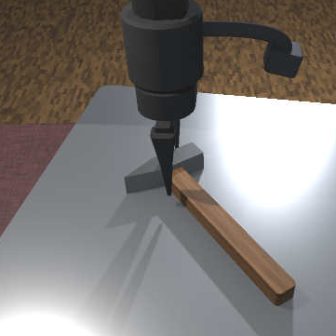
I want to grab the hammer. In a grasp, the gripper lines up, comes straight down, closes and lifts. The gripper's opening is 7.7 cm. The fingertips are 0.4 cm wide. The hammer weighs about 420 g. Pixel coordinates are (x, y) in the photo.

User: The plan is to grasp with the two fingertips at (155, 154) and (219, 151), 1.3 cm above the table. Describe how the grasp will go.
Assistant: It slips out as the fingers close.
